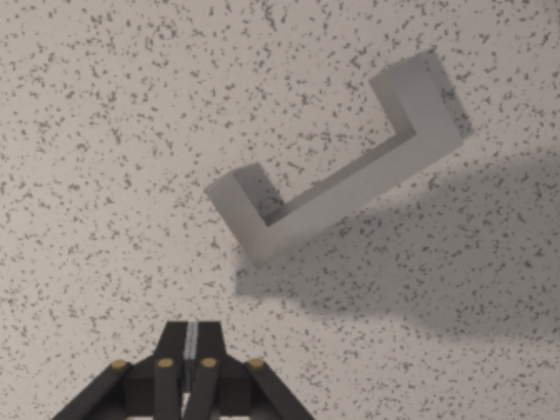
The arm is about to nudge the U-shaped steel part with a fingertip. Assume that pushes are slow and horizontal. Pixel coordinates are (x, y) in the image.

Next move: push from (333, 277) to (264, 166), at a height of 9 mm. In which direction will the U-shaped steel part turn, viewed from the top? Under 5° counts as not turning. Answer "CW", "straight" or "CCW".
CW
